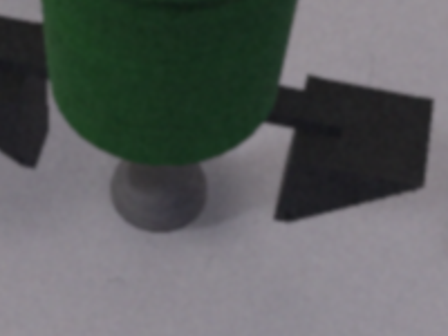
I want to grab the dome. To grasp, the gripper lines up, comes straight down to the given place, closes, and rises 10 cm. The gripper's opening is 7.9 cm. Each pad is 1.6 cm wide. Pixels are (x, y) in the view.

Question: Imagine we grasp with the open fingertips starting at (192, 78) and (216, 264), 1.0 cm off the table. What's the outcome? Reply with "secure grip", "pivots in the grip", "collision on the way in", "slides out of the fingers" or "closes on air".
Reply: slides out of the fingers
